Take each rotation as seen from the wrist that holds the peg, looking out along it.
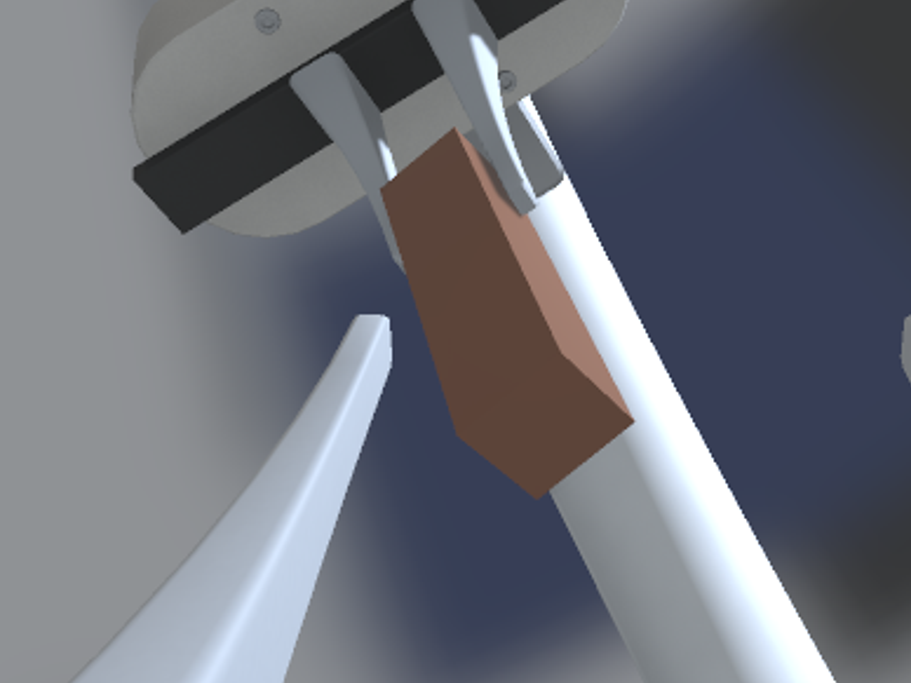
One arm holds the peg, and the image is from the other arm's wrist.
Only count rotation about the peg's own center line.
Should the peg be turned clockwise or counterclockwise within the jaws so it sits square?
counterclockwise

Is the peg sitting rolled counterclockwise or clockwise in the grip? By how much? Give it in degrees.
9° clockwise

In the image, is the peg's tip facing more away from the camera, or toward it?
toward
